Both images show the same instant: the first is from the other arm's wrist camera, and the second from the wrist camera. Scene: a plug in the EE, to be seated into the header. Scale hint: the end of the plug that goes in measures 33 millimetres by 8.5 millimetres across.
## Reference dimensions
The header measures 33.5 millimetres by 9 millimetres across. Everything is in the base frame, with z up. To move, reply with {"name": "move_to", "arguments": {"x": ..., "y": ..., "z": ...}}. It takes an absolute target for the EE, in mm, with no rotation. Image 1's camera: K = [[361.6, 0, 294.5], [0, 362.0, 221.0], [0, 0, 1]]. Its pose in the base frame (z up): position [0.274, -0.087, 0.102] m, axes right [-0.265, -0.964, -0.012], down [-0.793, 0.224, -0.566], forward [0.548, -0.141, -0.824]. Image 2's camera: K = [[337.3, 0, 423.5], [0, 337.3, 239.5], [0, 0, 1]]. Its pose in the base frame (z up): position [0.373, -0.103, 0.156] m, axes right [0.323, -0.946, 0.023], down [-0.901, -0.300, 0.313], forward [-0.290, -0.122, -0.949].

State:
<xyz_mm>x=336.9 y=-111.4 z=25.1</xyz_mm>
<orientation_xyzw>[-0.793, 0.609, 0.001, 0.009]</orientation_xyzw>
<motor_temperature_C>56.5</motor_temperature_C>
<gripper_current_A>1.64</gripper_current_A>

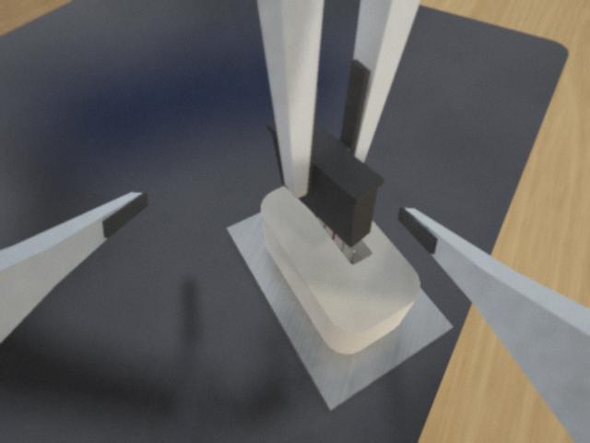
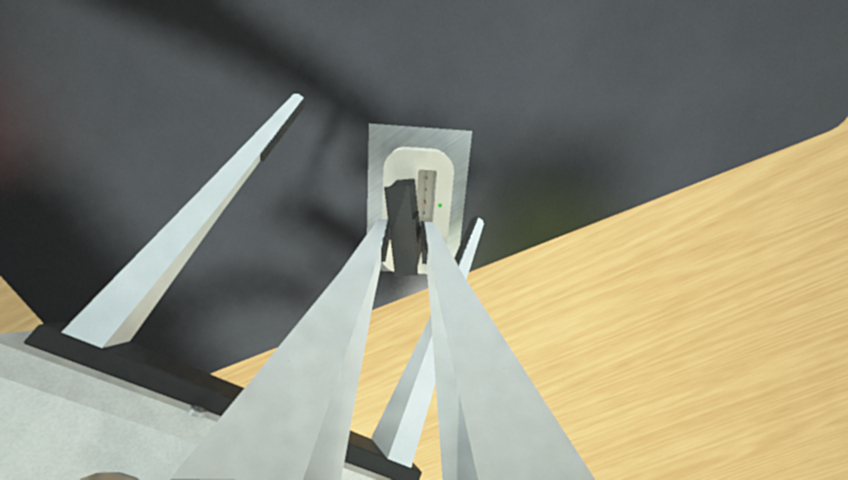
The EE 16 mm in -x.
{"name": "move_to", "arguments": {"x": 320.9, "y": -111.4, "z": 25.1}}
